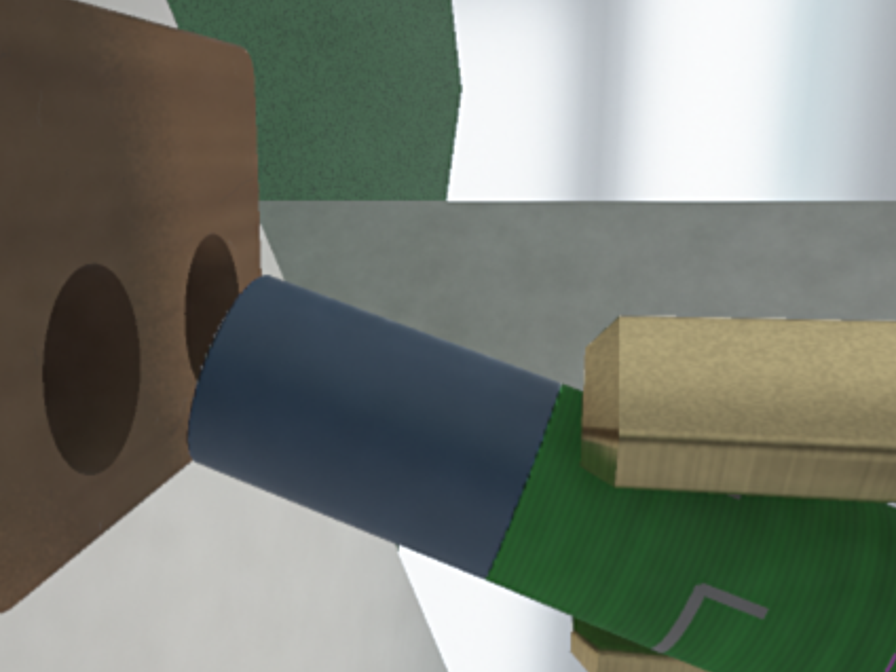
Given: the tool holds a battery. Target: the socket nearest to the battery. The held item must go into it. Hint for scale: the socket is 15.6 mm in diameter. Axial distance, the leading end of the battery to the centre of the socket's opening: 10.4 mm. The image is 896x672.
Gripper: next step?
Tilt the battery's tail end 19° toward the top of the picture and 2° nearer to the camera, pivoting on its tip. Then push it straight in.
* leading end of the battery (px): [230, 368]
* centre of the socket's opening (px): [96, 370]
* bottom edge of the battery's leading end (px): [197, 461]
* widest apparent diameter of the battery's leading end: 201 px
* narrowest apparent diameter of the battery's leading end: 56 px
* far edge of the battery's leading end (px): [257, 368]
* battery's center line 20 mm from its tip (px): [496, 471]
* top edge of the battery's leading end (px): [264, 273]
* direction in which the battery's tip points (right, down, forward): [-0.92, -0.36, 0.16]
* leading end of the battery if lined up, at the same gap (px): [231, 374]
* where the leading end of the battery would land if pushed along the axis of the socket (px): [95, 363]
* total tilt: 19°
